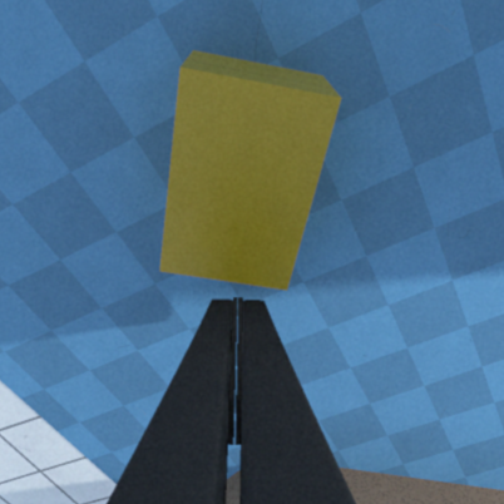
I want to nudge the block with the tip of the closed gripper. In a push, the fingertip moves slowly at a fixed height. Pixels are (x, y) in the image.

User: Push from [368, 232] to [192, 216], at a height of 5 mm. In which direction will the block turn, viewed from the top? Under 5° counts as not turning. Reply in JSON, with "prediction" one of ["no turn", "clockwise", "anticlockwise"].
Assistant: {"prediction": "clockwise"}
